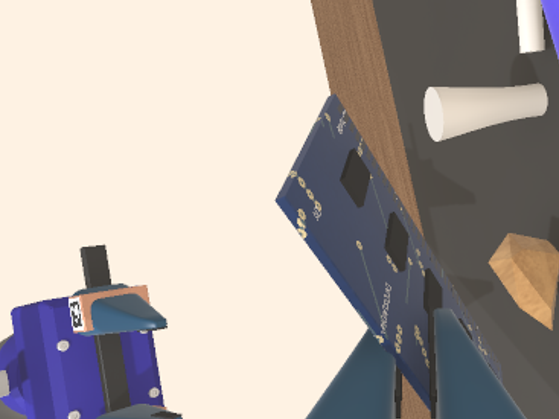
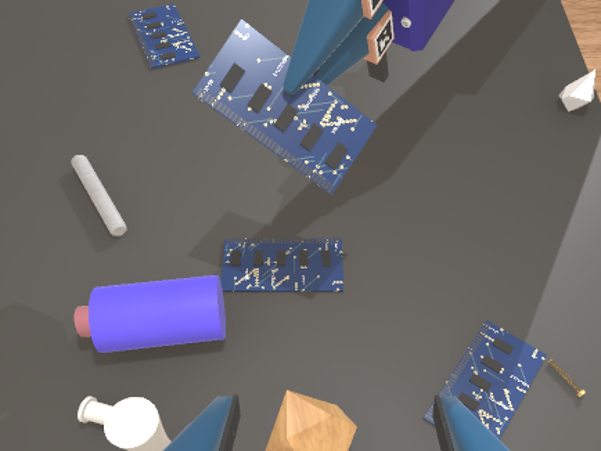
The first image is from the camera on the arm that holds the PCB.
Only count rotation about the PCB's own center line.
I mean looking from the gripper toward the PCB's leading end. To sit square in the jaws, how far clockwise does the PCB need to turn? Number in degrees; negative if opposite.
28
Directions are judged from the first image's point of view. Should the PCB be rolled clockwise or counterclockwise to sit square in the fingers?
clockwise
